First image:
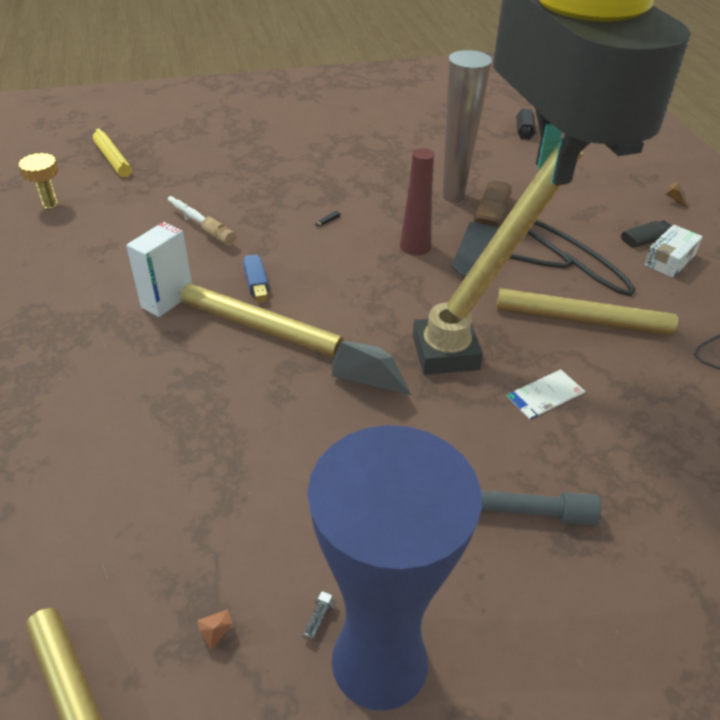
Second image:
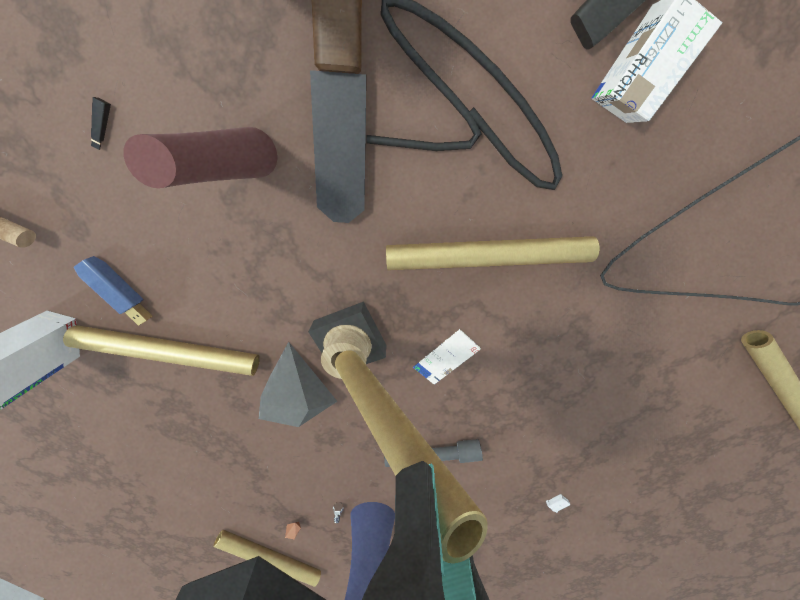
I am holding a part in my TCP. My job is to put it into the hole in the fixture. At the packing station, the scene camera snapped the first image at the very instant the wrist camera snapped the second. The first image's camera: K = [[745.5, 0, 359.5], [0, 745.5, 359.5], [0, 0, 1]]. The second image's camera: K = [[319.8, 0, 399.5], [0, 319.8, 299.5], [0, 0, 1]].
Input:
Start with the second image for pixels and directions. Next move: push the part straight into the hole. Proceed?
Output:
Not yet. Tilt the part's back end 19° left and 20° farther from the camera, pivoting on its leading end. Shift the part 0.003 m left and 0.003 m farther from the camera. Then guide it straight in.
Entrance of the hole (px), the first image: (450, 316)
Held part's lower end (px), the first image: (456, 310)
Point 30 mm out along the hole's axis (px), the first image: (455, 280)
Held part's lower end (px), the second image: (347, 362)
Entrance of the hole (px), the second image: (343, 361)
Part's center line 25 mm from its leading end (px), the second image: (358, 379)
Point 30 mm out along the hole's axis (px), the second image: (334, 395)
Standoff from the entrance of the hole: 0.004 m
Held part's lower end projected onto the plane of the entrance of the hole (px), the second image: (348, 358)
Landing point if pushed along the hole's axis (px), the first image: (456, 314)
